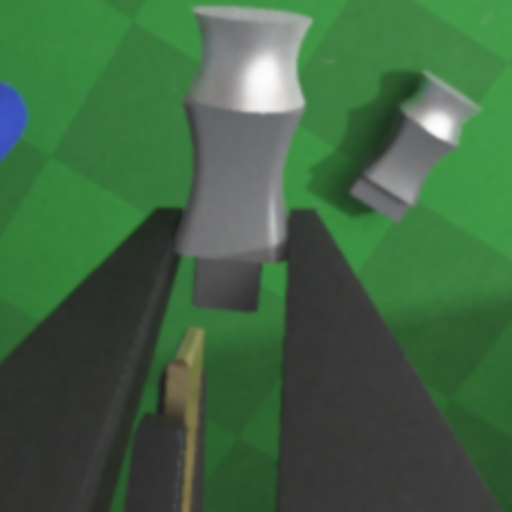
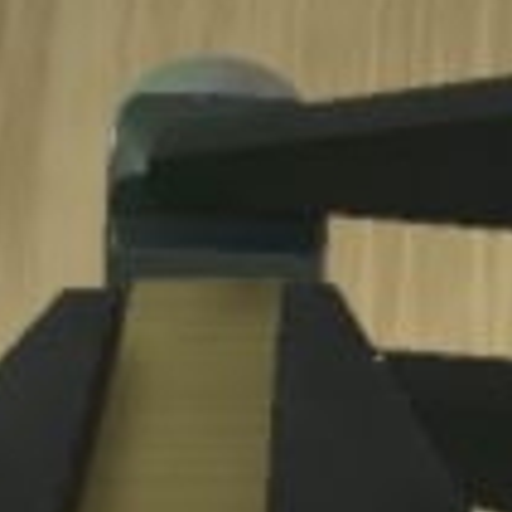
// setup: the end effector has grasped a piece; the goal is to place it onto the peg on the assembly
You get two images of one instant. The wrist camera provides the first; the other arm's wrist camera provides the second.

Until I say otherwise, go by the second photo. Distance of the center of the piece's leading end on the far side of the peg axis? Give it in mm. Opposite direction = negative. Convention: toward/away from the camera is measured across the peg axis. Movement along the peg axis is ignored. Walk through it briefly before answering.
The second photo: leading end at (215, 307), peg at (211, 294)
The first photo: leading end at (228, 287), peg at (187, 342)
Let g be the gap along the axis, d the offset away from the second photo's camera, and s the offset to the right in the second photo
s ≈ 0.6 mm
In the second photo it looks -1.1 mm out along the axis: 0.41 g - 0.91 d = -1.1
In the first photo it looks 9.5 mm out along the axis: 0.87 g - 0.49 s = 9.5
Solving: g = 11.3 mm, d = 6.3 mm
So: 6.3

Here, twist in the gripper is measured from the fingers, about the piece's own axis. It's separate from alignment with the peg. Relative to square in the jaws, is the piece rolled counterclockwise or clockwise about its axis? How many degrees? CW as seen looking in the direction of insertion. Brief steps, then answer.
Across its leading end, its midline runs from (108, 304) to (322, 310)
Square in the fingers, that would run from (108, 304) to (322, 310)
So it's rolled about 0°
So: 0 degrees

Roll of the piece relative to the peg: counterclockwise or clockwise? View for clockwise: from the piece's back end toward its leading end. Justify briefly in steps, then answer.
Across its leading end, its midline runs from (108, 304) to (322, 310)
Matched to the peg, that would run from (108, 312) to (322, 302)
So it's rolled about 5° counterclockwise
So: counterclockwise
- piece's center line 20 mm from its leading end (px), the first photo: (238, 174)
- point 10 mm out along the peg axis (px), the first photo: (191, 289)
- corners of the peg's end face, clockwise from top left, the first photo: (189, 326), (199, 328), (186, 359), (175, 357)
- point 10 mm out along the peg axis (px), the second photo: (217, 249)
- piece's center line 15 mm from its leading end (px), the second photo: (215, 243)
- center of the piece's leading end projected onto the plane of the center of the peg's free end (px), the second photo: (208, 360)
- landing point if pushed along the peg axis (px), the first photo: (223, 346)
